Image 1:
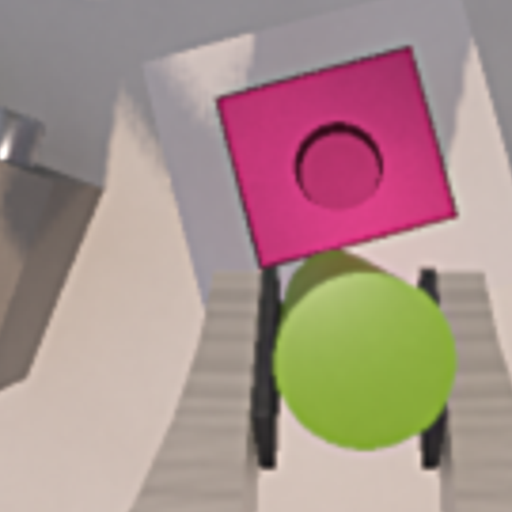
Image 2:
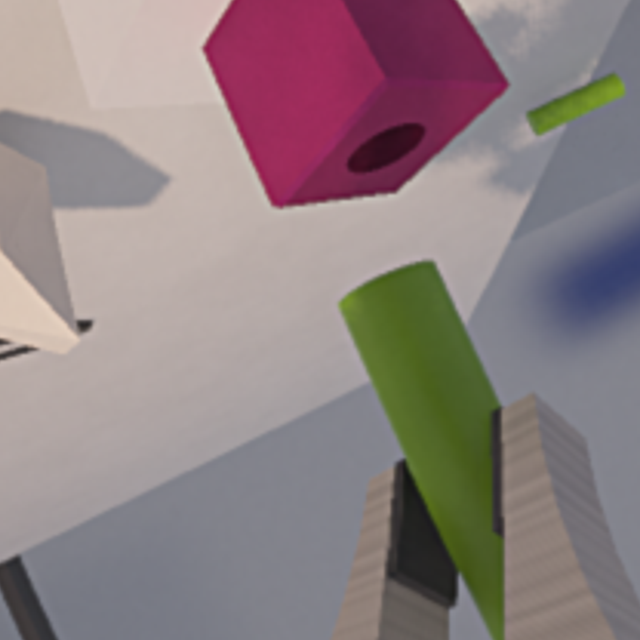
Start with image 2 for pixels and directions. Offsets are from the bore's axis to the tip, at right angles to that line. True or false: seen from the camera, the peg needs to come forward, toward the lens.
False

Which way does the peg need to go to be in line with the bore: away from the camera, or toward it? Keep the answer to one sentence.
It needs to go away from the camera.

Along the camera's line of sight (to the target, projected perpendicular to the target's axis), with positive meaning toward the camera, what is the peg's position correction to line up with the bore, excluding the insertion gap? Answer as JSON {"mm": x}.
{"mm": -19.0}

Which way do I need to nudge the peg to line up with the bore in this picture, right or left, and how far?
Right, 9.8 mm

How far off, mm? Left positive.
9.8 mm

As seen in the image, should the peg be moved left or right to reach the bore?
Right

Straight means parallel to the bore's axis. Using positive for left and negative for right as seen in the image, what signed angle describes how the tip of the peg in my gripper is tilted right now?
-3°
